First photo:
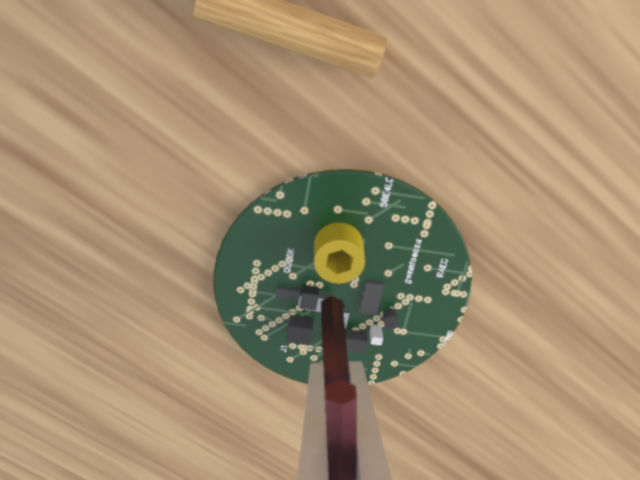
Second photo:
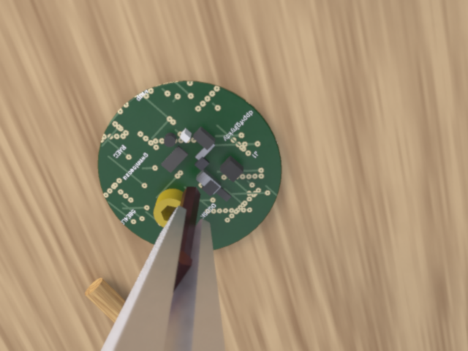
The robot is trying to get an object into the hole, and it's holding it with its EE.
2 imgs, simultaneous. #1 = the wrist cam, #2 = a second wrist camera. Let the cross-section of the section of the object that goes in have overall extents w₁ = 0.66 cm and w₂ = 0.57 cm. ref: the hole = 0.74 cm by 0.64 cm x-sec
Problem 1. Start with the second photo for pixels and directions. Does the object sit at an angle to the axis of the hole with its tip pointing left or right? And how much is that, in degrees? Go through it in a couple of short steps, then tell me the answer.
Tip at (191, 193)
30 mm back along its center line: (184, 231)
If it were straight, that would be at (184, 233)
The difference has a component of 1.1 px left
At about 3.25 px/mm, that's 1.1 / 3.25 = 0.3 mm
Its back end leans asin(0.3 / 30) = 1° that way, so its tip points right
Answer: 1° right
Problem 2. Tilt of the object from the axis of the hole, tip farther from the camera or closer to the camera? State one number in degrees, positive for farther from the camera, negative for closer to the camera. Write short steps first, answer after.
Tip at (191, 193)
30 mm back along its center line: (184, 231)
If it were straight, that would be at (184, 233)
The difference has a component of 2.0 px closer to the camera
At about 2.86 px/mm, that's 2.0 / 2.86 = 0.7 mm
Its back end leans asin(0.7 / 30) = 1° that way, so its tip points farther from the camera
Answer: 1
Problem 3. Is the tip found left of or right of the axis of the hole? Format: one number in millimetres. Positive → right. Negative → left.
6.0
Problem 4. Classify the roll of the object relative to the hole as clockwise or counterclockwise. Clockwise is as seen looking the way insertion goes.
Counterclockwise
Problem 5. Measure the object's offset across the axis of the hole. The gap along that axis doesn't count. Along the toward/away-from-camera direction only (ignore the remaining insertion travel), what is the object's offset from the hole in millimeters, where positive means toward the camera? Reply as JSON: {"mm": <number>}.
{"mm": 10.6}
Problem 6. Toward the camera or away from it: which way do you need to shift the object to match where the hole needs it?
Away
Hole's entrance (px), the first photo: (339, 262)
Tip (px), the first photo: (331, 304)
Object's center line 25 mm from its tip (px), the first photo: (335, 370)
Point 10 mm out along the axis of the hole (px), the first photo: (340, 284)
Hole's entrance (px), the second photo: (170, 213)
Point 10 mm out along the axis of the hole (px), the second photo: (167, 226)
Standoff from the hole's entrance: 1.4 mm
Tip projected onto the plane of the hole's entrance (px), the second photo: (191, 191)
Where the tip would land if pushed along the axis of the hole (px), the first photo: (331, 301)
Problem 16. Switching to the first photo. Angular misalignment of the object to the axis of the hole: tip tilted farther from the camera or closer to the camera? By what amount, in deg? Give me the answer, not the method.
1° closer
